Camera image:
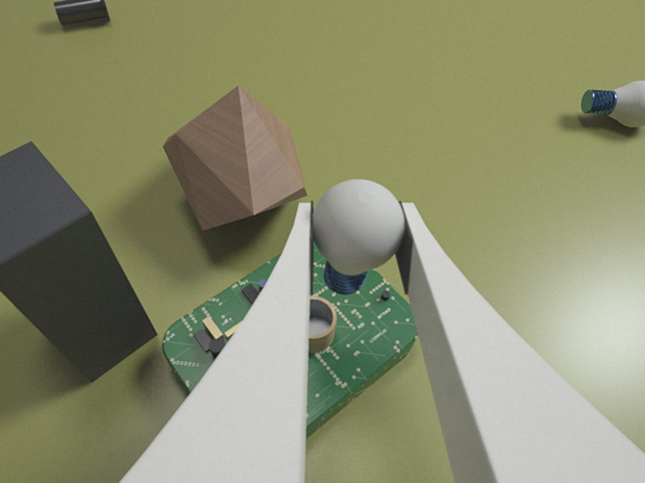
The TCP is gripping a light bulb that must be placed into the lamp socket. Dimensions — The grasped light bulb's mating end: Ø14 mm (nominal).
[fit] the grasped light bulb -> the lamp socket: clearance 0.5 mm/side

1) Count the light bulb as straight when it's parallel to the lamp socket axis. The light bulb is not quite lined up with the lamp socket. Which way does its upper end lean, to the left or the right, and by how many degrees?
To the right, 3°
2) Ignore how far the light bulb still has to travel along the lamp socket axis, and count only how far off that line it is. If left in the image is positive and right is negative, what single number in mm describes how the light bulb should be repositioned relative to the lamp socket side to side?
+8.9 mm
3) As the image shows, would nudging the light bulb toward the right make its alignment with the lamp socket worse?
Yes
